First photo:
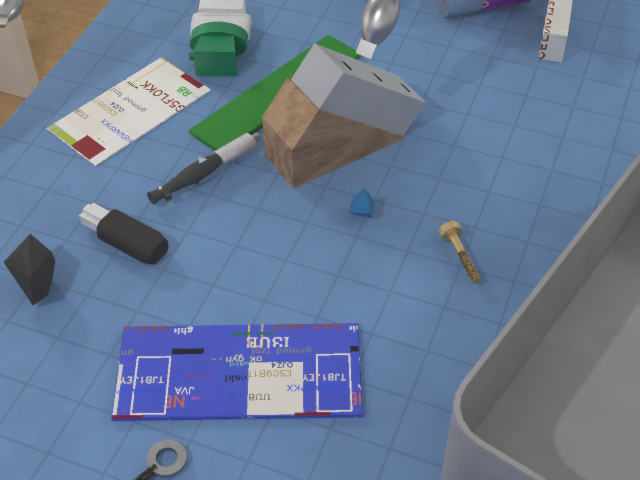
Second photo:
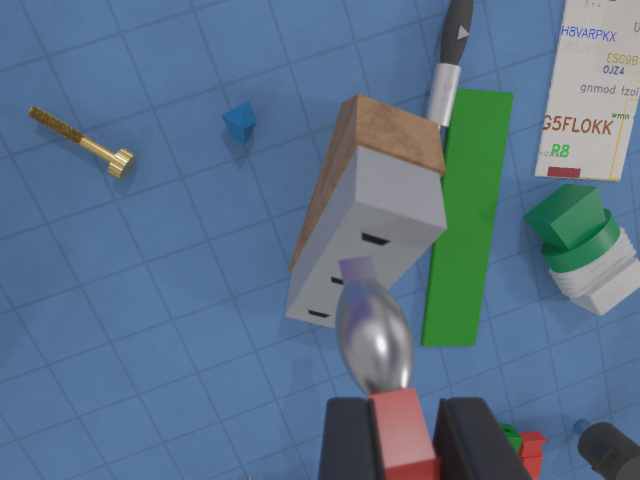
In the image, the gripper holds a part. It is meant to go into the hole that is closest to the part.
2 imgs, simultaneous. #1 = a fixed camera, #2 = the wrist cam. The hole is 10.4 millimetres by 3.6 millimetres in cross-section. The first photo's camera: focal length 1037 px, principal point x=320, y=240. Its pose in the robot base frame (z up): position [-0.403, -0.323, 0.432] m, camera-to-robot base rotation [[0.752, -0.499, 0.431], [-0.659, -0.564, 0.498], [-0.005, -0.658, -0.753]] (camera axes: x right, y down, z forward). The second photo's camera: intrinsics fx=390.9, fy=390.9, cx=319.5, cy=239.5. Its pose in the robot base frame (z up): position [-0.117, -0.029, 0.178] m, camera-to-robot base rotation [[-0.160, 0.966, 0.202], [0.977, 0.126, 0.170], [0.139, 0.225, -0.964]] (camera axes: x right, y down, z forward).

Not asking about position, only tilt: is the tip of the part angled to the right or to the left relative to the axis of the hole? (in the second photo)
left
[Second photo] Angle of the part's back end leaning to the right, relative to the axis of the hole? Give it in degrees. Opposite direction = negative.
14.6
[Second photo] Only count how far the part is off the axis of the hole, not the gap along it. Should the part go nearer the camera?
No
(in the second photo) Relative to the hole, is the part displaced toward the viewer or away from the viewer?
Toward the viewer
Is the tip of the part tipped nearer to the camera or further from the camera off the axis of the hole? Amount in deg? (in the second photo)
nearer, 6.6°
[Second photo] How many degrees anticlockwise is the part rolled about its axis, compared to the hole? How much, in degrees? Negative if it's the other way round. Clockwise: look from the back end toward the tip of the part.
19.8
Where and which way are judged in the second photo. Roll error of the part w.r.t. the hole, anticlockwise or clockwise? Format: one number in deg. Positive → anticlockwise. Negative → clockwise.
19.8
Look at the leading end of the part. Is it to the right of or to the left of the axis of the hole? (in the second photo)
left
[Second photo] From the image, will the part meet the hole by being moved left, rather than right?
No
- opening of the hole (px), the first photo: x=347, y=65
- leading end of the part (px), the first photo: x=364, y=56
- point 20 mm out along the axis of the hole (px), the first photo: x=367, y=35
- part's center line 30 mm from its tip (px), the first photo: x=385, y=4
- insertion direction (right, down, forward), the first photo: [-0.54, 0.76, 0.35]
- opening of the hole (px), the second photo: x=374, y=239
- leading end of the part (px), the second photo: x=354, y=260
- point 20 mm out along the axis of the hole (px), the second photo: x=373, y=294
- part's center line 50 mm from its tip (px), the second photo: x=402, y=448
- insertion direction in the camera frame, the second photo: [0.09, -0.77, 0.63]
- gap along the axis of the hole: 10.5 mm
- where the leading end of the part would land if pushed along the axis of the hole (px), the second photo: x=355, y=233
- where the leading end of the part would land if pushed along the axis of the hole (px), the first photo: x=353, y=72
